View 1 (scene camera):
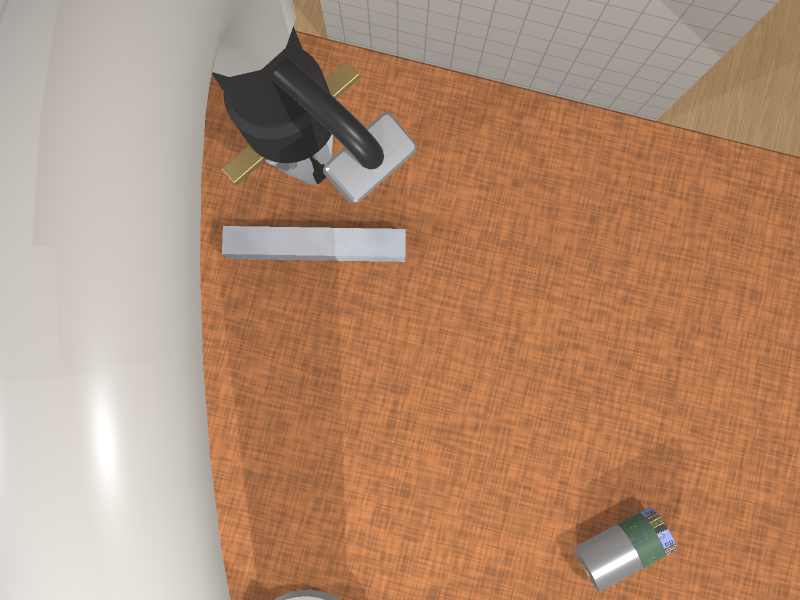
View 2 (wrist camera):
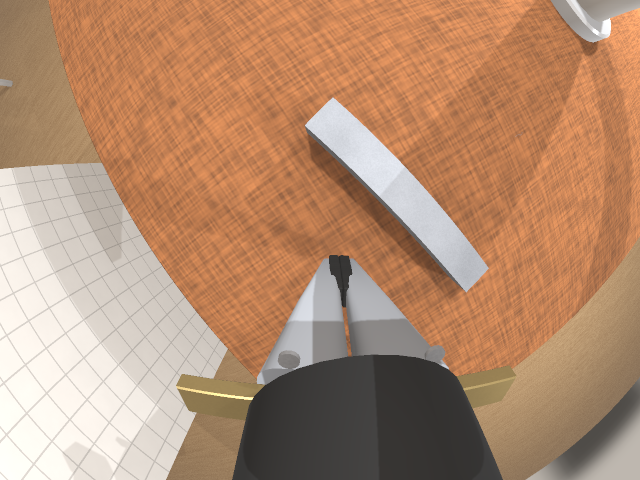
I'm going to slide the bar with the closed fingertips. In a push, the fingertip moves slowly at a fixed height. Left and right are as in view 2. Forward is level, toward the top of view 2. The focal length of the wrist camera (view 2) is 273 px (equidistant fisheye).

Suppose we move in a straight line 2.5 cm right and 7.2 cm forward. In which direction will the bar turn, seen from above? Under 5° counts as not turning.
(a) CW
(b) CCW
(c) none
a

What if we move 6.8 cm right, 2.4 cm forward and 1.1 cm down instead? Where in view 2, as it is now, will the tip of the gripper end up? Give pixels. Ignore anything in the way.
(445, 221)

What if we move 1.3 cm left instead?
(316, 263)

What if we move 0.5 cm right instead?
(348, 263)
